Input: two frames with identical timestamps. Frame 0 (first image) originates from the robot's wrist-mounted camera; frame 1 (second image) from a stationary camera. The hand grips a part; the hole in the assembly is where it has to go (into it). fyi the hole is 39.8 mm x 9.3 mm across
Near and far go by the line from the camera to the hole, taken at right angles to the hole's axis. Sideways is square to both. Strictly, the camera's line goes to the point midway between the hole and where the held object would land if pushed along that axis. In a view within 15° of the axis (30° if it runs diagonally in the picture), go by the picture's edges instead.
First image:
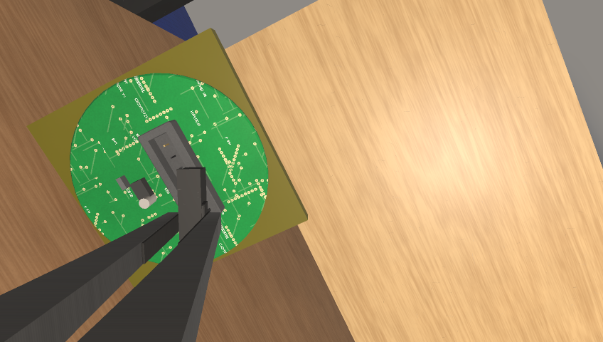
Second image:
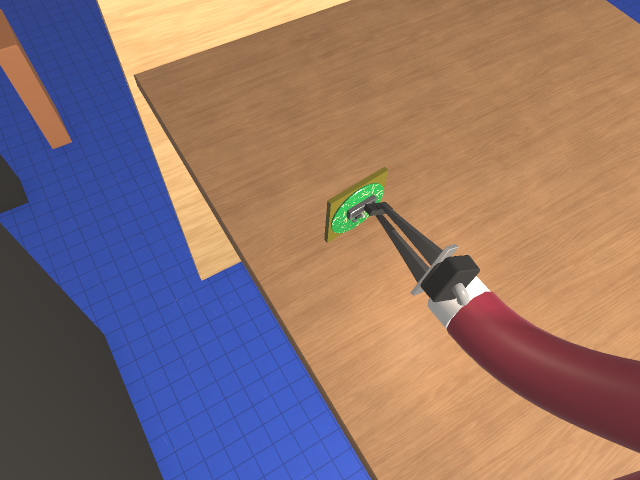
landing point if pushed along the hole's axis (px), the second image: (372, 203)
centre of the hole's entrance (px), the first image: (180, 176)
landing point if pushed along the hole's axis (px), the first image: (200, 207)

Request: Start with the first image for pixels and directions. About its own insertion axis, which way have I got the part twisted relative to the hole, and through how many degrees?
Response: Clockwise, through 26 degrees.

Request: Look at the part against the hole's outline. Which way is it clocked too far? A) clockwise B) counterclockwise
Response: A
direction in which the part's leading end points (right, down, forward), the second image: [-0.53, -0.63, 0.56]

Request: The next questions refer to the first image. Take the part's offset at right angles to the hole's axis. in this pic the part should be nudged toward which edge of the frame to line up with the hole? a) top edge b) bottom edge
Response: a
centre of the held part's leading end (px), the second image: (374, 205)
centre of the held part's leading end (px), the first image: (197, 210)
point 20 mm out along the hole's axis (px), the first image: (162, 189)
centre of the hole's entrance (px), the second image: (363, 209)
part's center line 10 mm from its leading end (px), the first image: (193, 216)
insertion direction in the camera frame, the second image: [-0.60, -0.70, 0.40]

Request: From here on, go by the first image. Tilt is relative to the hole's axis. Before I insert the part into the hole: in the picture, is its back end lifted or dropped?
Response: Lifted

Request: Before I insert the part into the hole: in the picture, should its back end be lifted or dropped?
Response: Dropped
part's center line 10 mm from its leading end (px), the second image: (378, 209)
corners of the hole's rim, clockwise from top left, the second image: (352, 214), (374, 200), (373, 204), (351, 217)

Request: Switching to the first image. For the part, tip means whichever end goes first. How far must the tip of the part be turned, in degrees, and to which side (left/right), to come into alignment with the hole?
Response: 7 degrees, right

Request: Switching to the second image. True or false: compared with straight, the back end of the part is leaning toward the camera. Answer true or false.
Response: true

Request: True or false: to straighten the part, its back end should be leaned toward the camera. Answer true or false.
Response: false
